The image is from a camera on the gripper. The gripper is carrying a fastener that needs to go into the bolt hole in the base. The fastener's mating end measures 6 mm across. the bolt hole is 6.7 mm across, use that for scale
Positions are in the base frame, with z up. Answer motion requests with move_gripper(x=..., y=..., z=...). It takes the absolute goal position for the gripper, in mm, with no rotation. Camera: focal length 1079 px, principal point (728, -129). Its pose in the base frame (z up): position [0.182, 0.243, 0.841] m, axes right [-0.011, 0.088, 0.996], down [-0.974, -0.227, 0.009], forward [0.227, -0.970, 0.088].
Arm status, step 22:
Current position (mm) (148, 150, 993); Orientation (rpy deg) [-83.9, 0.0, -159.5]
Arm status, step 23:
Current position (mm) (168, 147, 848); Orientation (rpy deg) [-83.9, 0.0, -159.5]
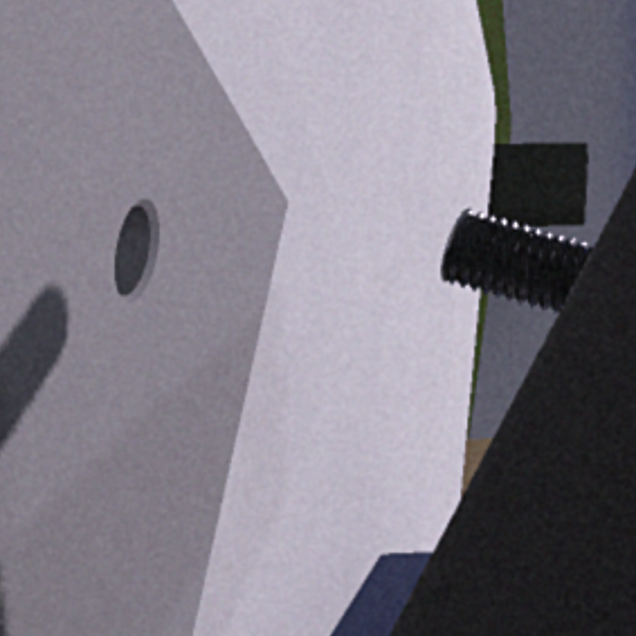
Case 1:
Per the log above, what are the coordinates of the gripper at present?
(168, 147, 848)
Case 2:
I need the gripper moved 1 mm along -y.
move_gripper(x=168, y=146, z=848)
